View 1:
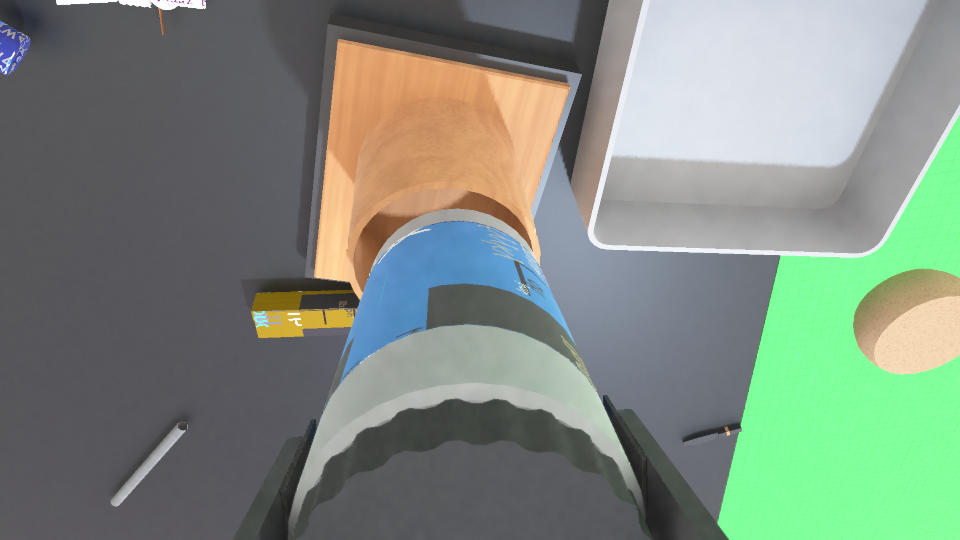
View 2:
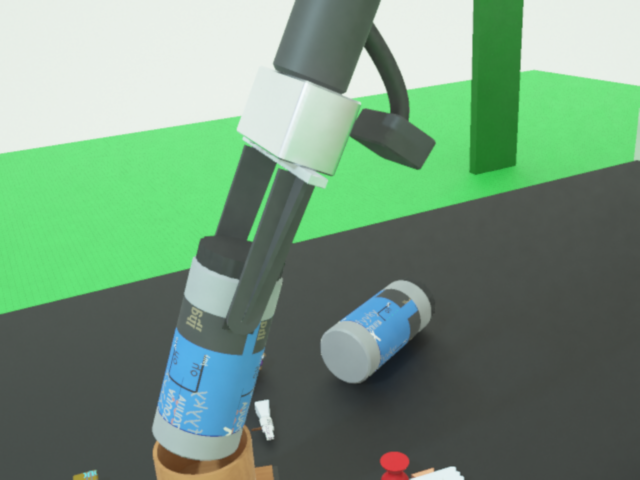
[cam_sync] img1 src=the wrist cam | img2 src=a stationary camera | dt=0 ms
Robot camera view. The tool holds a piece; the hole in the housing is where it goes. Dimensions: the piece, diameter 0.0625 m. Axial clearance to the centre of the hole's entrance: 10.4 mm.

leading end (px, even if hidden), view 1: [456, 292]
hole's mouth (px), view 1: [444, 265]
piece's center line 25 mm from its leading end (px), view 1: [457, 318]
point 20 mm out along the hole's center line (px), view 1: [446, 301]
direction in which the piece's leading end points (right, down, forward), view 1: [-0.05, -0.31, 0.95]
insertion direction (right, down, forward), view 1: [-0.08, -0.62, 0.78]
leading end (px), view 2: [195, 436]
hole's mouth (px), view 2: [202, 444]
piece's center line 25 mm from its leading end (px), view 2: [203, 405]
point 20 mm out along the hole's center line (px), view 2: [199, 421]
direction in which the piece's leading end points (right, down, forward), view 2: [-0.26, 0.94, 0.22]
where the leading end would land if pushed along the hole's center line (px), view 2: [197, 448]
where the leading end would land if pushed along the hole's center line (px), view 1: [454, 274]

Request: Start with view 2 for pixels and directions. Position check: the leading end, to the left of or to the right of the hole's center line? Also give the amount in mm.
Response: left, 4.1 mm

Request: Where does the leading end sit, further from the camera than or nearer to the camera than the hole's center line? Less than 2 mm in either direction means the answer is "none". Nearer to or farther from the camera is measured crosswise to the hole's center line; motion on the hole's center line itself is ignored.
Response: nearer

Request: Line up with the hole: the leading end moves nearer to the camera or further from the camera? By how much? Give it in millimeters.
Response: further, 4.2 mm

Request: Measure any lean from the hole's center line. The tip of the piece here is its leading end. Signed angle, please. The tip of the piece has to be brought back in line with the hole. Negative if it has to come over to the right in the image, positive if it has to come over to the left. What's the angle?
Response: -20°

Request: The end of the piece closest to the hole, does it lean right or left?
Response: It leans left.

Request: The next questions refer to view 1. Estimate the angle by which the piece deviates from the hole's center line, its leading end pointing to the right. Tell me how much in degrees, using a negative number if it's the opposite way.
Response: 1
